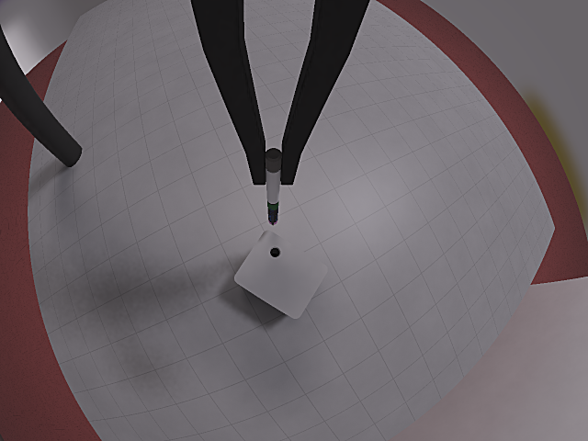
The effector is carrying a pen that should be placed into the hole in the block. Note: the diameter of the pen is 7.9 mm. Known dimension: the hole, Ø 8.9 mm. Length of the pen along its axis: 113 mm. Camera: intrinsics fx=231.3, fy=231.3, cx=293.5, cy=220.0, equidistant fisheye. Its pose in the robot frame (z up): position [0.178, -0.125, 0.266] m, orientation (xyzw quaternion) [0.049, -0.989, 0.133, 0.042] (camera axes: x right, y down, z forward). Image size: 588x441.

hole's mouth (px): (275, 252)
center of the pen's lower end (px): (273, 225)
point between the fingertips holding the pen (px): (273, 177)
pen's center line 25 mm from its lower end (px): (273, 216)
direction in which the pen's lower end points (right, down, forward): [-0.09, 0.31, 0.95]
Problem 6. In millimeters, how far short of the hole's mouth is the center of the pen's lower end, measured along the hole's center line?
Can't tell exactly from nearly end-on: about 0 to 21 mm. A look from the side would settle it.
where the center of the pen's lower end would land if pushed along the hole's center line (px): (272, 227)
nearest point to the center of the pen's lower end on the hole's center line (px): (275, 251)
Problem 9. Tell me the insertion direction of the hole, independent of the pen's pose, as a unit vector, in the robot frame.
[0.00, 0.00, -1.00]
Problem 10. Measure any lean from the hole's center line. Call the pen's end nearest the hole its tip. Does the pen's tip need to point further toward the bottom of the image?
No
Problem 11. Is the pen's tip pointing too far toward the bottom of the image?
Yes
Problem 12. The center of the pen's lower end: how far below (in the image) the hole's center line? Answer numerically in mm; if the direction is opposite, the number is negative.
-24
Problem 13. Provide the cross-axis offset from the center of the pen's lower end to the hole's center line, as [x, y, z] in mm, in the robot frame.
[-4.3, 23.3, 0.0]
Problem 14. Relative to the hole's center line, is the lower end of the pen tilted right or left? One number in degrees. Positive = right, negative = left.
+1
